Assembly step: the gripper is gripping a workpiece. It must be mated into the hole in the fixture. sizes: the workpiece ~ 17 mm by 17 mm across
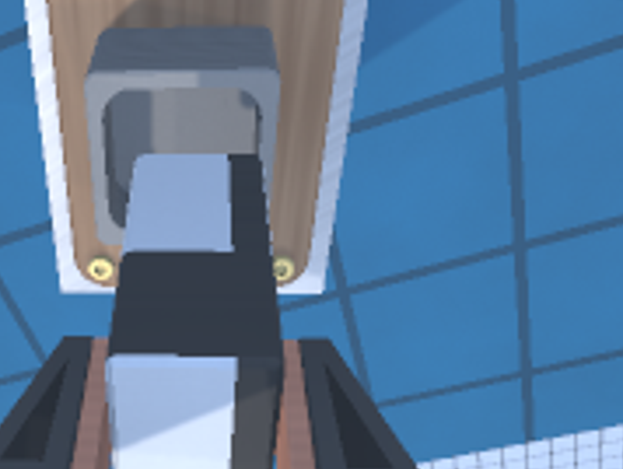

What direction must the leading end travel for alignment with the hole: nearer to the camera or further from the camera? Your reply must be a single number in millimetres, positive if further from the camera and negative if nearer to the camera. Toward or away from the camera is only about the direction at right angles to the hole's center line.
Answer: 0.5
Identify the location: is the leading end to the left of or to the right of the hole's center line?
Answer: Right
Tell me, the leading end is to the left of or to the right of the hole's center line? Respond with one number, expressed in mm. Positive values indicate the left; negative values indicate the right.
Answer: -2.6
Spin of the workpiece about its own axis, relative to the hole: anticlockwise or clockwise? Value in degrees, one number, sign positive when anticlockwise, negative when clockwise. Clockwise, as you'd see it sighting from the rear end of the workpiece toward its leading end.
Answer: 0
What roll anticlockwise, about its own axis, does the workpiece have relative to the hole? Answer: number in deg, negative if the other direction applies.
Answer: 0
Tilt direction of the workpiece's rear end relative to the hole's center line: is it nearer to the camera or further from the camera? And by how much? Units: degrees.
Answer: 0 degrees
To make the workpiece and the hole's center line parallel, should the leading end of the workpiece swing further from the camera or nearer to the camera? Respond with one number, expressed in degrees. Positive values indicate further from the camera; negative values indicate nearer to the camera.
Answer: 0
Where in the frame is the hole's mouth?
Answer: [181, 165]
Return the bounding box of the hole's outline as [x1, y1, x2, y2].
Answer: [99, 86, 264, 233]
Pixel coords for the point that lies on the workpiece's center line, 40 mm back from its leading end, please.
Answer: [193, 405]
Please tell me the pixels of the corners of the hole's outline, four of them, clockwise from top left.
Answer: [99, 89], [264, 86], [253, 233], [109, 233]
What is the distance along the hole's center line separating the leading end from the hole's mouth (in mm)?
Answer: 14.4 mm
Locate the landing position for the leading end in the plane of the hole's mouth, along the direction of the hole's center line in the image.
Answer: [198, 163]
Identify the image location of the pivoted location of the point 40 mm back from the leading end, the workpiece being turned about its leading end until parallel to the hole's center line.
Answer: [193, 404]
